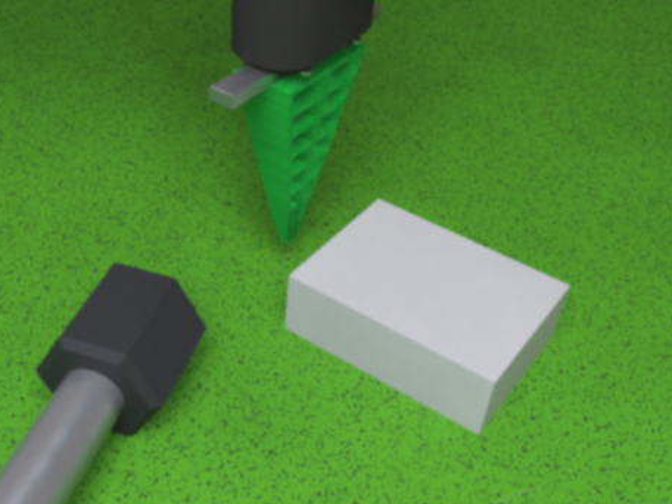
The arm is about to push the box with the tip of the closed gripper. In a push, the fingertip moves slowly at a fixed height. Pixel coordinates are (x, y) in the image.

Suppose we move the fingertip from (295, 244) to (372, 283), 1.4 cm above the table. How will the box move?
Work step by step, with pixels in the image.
In the image, it goes mostly right.
The center of mass is at (424, 307).
The push's line passes through the center of mass.
Pushing right, through the center of mass, slides it with almost no turn.
Answer: It slides along with almost no turn.
